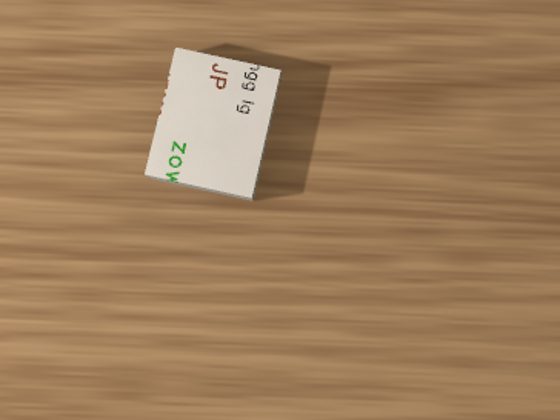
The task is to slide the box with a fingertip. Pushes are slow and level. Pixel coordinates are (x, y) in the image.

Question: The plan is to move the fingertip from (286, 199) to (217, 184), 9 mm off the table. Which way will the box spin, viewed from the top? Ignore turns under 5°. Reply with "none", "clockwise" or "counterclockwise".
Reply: clockwise
